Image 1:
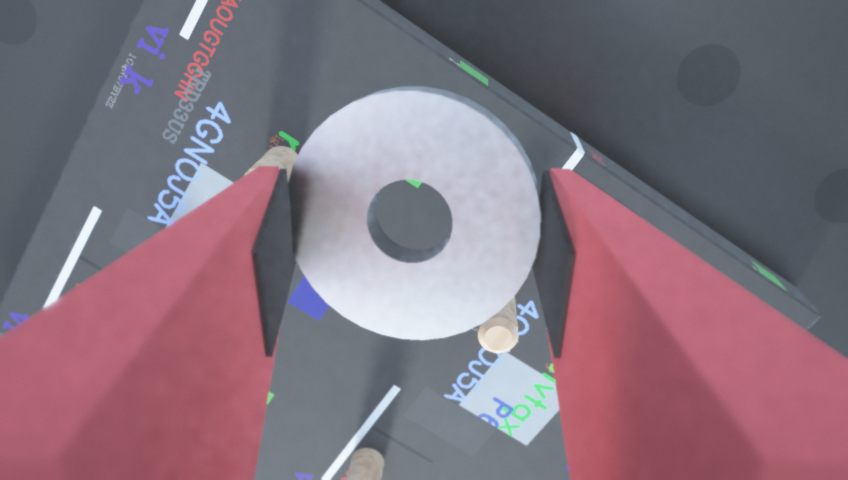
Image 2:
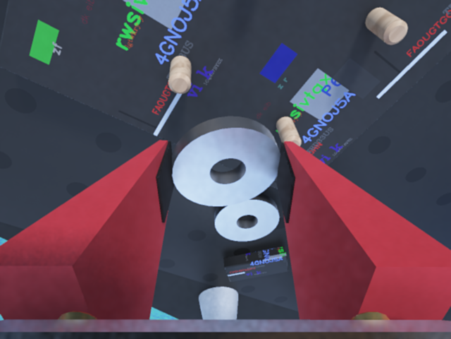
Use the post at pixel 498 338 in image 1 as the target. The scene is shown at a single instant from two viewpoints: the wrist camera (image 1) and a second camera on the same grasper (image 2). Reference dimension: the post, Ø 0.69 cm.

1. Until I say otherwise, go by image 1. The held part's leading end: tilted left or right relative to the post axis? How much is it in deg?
Right, 5 degrees
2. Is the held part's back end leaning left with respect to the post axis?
Yes
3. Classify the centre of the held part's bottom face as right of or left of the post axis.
Left
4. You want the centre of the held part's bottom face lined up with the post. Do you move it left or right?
Right
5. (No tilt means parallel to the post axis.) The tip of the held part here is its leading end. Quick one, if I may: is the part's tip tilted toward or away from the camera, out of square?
Away
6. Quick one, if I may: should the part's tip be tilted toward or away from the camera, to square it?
Toward
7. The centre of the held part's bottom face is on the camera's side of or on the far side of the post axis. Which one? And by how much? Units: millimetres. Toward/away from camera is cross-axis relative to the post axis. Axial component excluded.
Camera's side, 24.4 mm
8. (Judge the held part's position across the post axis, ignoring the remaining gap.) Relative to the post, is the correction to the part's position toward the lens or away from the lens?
Away from the lens
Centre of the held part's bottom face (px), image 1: (416, 210)
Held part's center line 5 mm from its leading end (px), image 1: (410, 220)
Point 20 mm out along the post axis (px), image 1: (501, 409)
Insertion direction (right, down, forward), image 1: [0.07, -0.38, 0.92]
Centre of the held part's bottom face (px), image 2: (225, 159)
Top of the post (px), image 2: (179, 85)
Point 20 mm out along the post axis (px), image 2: (177, 121)
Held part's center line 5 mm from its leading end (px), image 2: (227, 169)
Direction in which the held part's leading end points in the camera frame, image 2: [-0.17, -0.71, 0.68]
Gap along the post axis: 6.4 mm
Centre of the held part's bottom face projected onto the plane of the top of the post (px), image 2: (223, 148)
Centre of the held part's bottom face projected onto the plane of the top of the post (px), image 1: (420, 196)
